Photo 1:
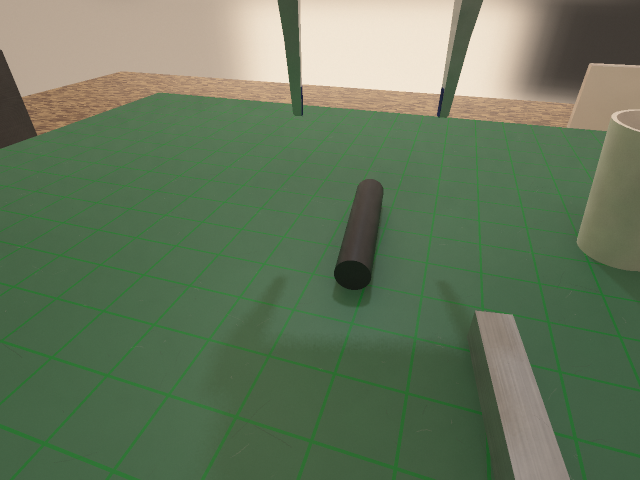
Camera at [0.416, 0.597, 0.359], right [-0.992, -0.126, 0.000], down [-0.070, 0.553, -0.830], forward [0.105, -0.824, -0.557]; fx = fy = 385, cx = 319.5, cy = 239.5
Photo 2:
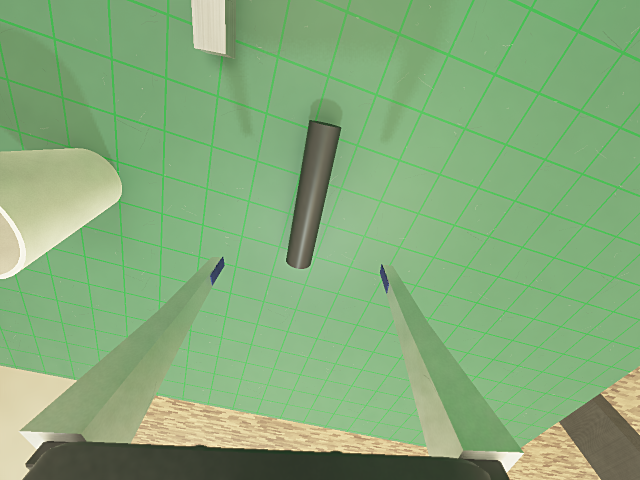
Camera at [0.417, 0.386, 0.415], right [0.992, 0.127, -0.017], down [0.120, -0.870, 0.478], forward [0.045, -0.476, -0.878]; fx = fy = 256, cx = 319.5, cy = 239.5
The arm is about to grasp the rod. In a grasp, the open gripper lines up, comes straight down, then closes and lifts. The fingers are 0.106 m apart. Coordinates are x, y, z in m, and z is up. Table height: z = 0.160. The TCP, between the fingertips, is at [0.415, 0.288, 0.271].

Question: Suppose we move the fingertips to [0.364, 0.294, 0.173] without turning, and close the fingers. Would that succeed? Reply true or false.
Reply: false

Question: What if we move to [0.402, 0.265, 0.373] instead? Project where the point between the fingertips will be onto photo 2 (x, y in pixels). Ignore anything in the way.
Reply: [239, 467]

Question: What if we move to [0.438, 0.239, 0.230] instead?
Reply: [325, 286]

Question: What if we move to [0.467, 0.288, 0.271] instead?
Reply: [378, 273]

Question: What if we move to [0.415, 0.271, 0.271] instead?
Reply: [300, 284]

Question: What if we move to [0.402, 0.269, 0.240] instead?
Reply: [287, 261]

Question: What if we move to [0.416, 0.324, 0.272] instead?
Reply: [309, 216]

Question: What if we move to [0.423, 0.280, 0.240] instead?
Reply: [314, 252]
